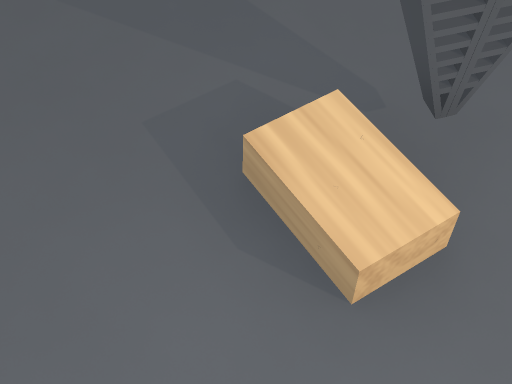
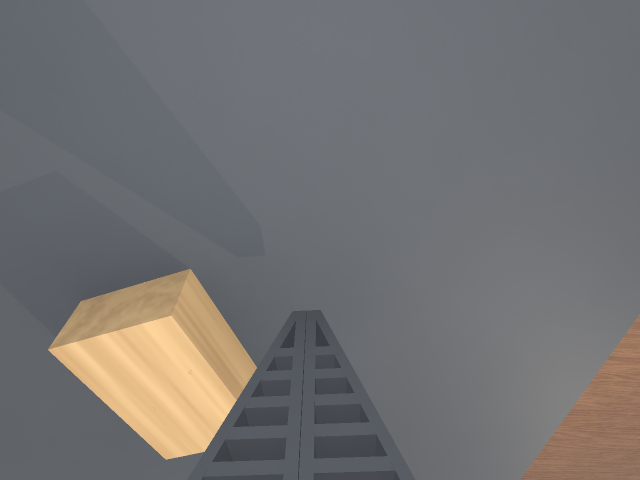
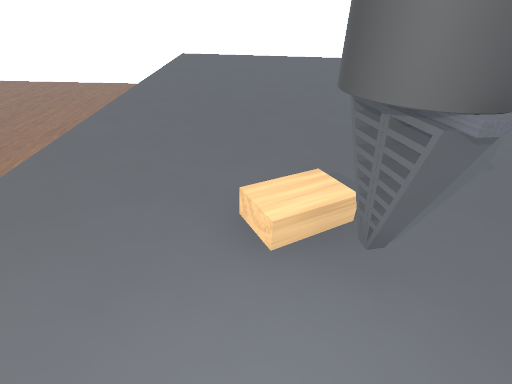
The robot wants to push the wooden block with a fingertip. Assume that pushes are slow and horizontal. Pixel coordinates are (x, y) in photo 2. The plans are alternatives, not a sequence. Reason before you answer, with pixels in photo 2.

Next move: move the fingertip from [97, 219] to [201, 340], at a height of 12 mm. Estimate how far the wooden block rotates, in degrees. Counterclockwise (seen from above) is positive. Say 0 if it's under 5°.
Center of mass: [177, 372]
Looking along the push, its line passes 19 mm left of the center of mass.
Pushing on the left turns it clockwise.
Answer: -23

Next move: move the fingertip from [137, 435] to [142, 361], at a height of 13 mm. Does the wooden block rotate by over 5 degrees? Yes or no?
Center of mass: [177, 372]
Looking along the push, its line passes 14 mm left of the center of mass.
Pushing on the left turns it clockwise.
Answer: Yes

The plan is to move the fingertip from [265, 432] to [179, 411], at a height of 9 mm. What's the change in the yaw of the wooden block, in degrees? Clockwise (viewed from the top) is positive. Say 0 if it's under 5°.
Center of mass: [177, 372]
Looking along the push, its line passes 30 mm left of the center of mass.
Pushing on the left turns it clockwise.
Answer: 22

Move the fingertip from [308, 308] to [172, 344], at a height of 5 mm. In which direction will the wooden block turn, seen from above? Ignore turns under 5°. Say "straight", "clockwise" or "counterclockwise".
Center of mass: [177, 372]
Looking along the push, its line passes 9 mm right of the center of mass.
Pushing on the right turns it counterclockwise.
Answer: counterclockwise

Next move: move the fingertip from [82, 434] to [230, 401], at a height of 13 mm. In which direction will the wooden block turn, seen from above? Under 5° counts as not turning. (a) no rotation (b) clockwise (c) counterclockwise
Center of mass: [177, 372]
Looking along the push, its line passes 23 mm right of the center of mass.
Pushing on the right turns it counterclockwise.
Answer: c

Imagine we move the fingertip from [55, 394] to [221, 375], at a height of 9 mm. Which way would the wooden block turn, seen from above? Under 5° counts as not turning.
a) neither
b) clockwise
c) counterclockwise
Center of mass: [177, 372]
Looking along the push, its line passes 9 mm right of the center of mass.
Pushing on the right turns it counterclockwise.
Answer: c
